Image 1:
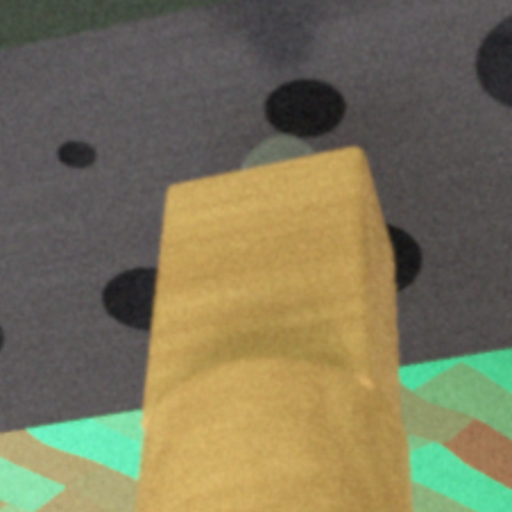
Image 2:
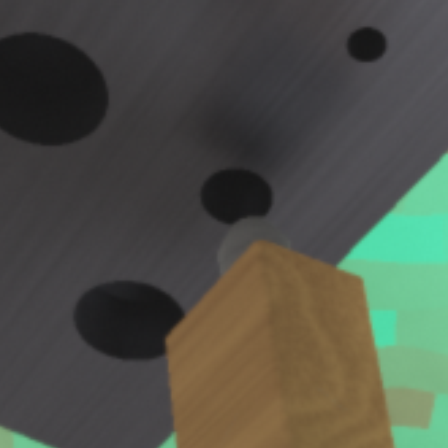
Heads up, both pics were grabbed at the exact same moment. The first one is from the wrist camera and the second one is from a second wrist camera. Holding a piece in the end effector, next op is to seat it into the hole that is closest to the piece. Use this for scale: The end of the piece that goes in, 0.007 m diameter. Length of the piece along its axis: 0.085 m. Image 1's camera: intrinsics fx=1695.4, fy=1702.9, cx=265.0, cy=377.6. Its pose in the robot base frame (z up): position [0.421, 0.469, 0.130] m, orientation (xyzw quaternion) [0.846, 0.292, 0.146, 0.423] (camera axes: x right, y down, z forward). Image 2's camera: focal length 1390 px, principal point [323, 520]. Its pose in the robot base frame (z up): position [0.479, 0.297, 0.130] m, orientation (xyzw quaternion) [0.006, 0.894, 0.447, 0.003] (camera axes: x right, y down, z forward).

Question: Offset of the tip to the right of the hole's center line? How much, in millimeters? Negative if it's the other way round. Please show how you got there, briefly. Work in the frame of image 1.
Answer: Tip at [283, 156], hole at [305, 108]
Gap along the axis ≈ 6.3 mm
Pushed straight in, it lands at [283, 105]
Its miss has a component of 21.8 px left
Scale that way ≈ 11.38 px/mm
Offset = 21.8 / 11.38 = 1.9 mm
Final answer: -1.9
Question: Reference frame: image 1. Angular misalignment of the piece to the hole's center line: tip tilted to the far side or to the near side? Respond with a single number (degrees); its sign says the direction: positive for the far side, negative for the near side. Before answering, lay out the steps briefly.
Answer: Tip at [283, 156]
30 mm back along its center line: [277, 399]
If it were straight, that would be at [286, 447]
The difference has a component of 42.5 px to the near side
At about 7.88 px/mm, that's 42.5 / 7.88 = 5.4 mm
Its tail end leans asin(5.4 / 30) = 10° that way, so its tip points to the far side
Final answer: 10
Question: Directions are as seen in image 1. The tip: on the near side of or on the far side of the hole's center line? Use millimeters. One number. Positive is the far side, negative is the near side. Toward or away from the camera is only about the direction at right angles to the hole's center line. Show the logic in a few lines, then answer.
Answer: Image 1: tip at [283, 156], hole at [305, 108]
Image 2: tip at [252, 233], hole at [236, 197]
Let g be the gap along the axis, d the offset away from image 1's camera, and s the offset to the right in image 1
s ≈ -1.9 mm
In image 1 it looks 4.0 mm out along the axis: 0.7 g + 0.72 d + 0.01 s = 4.0
In image 2 it looks 3.2 mm out along the axis: 0.64 g - 0.54 d + 0.55 s = 3.2
Solving: g = 6.2 mm, d = -0.5 mm
Final answer: -0.5
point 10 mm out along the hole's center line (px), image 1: [306, 192]
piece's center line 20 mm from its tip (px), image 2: [276, 403]
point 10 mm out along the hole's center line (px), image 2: [232, 266]
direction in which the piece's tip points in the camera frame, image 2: [-0.13, -0.86, 0.49]
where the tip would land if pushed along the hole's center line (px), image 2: [254, 190]
